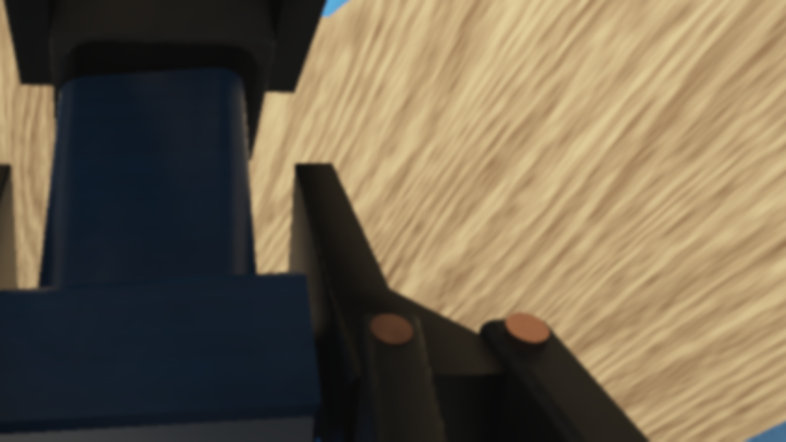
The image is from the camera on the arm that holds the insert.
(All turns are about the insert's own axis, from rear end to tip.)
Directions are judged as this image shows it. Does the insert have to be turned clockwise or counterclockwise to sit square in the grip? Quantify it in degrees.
7° clockwise
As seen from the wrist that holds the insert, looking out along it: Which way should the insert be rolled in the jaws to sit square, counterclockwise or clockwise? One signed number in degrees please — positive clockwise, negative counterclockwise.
7
